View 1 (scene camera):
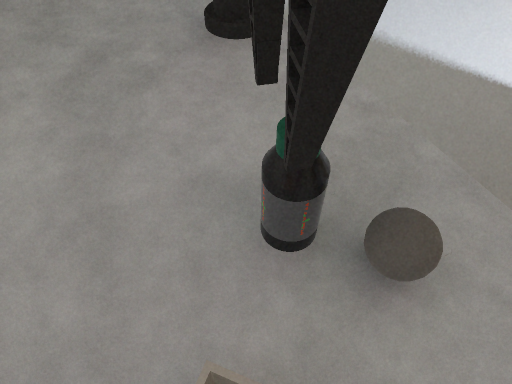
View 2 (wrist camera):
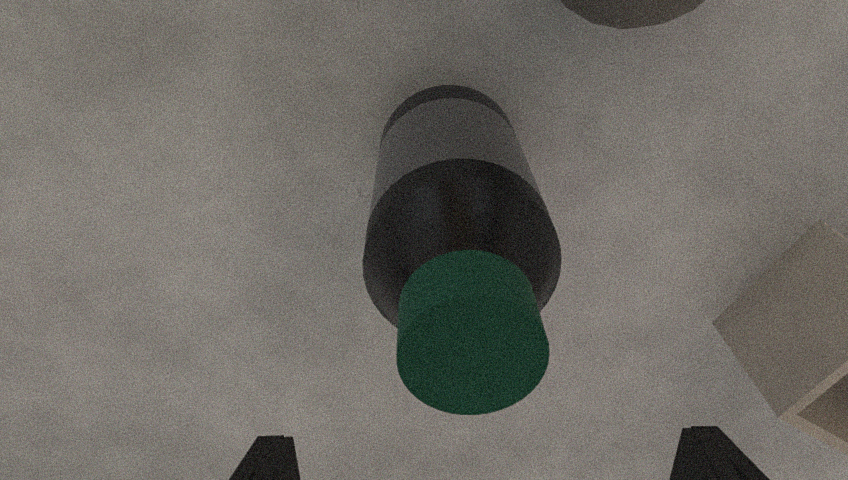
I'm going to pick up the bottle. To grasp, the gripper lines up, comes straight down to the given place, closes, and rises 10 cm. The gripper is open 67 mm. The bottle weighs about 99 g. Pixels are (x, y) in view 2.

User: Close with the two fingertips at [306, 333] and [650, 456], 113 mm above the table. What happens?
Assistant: The fingers miss it, and close on air.
